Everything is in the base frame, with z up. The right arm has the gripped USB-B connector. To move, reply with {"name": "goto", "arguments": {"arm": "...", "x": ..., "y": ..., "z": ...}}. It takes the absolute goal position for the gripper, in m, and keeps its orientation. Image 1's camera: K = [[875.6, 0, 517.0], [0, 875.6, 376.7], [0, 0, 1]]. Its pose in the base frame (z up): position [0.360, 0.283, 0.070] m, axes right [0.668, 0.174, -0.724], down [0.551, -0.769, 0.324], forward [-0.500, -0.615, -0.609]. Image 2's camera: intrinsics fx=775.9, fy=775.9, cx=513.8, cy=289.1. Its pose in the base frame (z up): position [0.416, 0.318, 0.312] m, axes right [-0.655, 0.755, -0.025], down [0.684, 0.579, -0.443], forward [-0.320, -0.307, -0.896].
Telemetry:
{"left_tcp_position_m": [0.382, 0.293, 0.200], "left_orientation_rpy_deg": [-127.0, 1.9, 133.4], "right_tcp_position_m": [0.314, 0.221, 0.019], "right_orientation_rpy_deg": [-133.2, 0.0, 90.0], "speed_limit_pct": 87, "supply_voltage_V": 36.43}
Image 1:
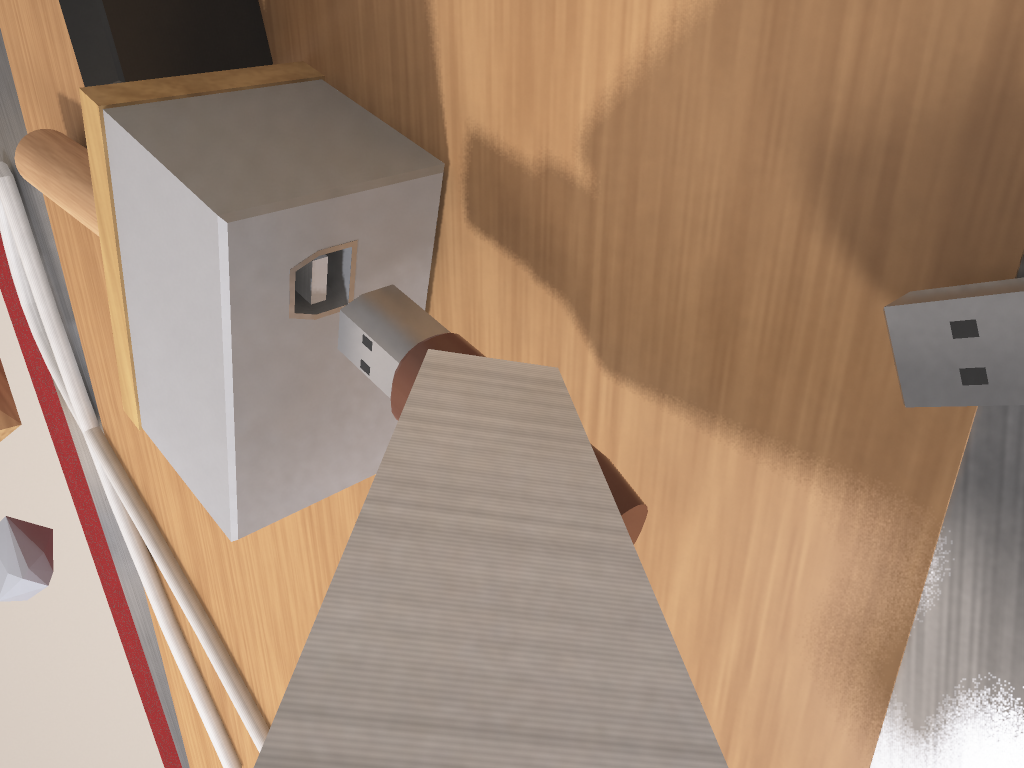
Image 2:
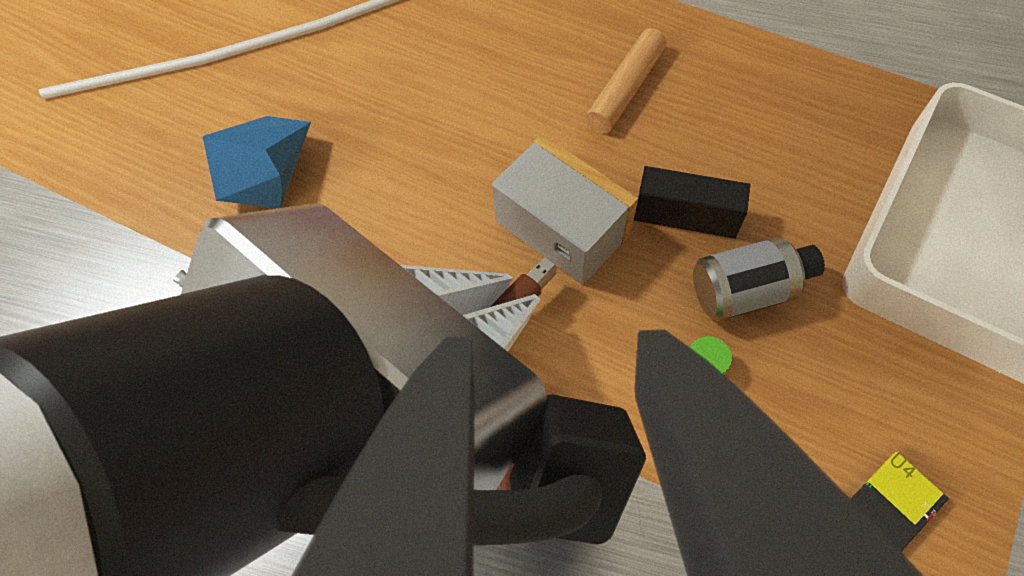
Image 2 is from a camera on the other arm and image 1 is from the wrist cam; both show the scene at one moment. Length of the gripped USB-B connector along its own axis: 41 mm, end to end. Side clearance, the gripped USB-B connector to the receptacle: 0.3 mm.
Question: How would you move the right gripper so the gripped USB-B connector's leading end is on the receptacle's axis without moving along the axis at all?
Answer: {"name": "goto", "arguments": {"arm": "right", "x": 0.314, "y": 0.221, "z": 0.019}}
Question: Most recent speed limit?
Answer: 87%
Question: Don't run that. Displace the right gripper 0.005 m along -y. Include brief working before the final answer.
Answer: Now at [0.314, 0.221, 0.019]
Move by [0.000, -0.005, 0.000]
x: 0.314 + 0.000 = 0.314
y: 0.221 - 0.005 = 0.216
z: 0.019 + 0.000 = 0.019
Answer: {"name": "goto", "arguments": {"arm": "right", "x": 0.314, "y": 0.216, "z": 0.019}}
